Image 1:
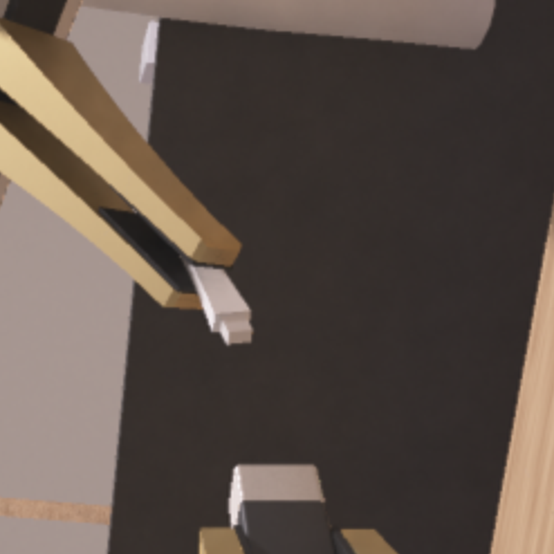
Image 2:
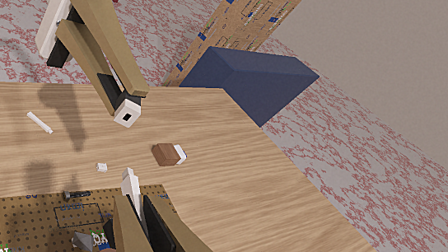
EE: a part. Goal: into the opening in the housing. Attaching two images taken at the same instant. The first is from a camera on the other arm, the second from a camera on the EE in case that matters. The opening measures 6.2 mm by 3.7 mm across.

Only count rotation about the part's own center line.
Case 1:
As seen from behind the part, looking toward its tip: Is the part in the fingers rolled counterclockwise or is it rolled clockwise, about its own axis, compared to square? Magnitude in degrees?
Clockwise, 26 degrees
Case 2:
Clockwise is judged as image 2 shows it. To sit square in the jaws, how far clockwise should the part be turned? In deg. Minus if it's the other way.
-26
